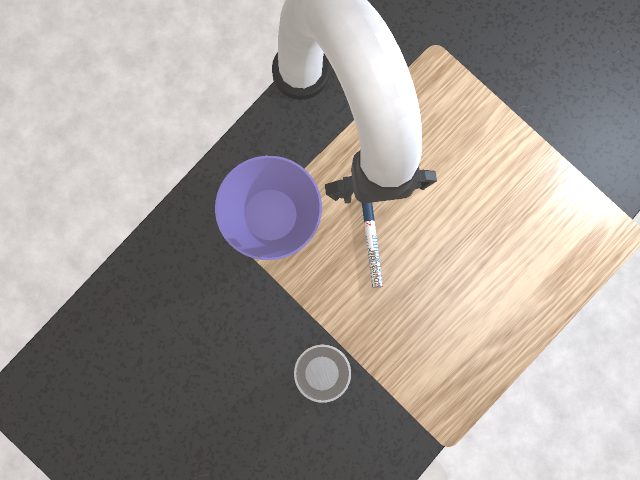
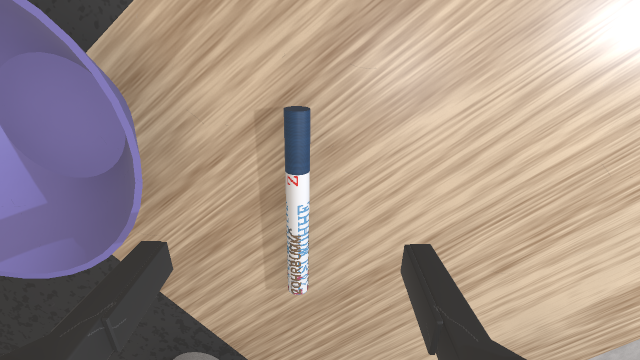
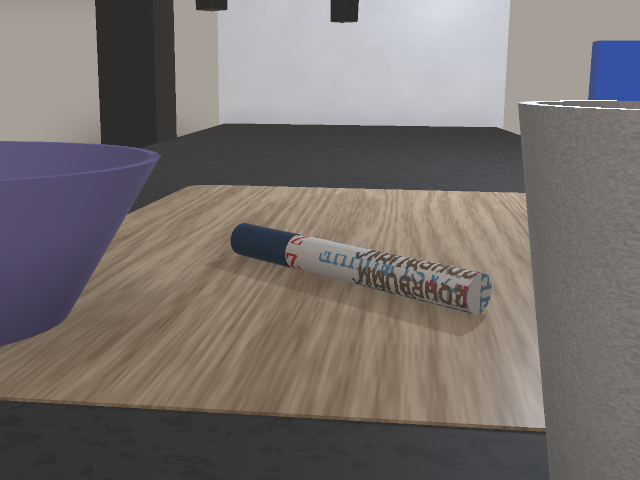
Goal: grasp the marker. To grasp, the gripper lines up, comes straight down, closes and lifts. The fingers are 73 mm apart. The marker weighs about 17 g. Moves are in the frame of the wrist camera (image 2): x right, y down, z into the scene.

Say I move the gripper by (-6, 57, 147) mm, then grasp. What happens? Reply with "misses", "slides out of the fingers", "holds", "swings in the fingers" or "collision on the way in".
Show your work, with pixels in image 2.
Open fingertips: (253, 280) and (345, 281)
Their height above the table: 4 mm
Way in: clear.
The fingers overlap it by 12 mm from their tips.
Width at the pads: 15 mm
Once gripped, the pads press on it head-on.
Weight: about 17 g
Center of mass: (297, 209), 68 mm horizontally from the middle of where it's gripped
The pads can hold that.
Answer: holds

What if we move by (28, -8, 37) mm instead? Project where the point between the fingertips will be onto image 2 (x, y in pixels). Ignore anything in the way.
(359, 218)

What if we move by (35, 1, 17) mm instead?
(385, 246)
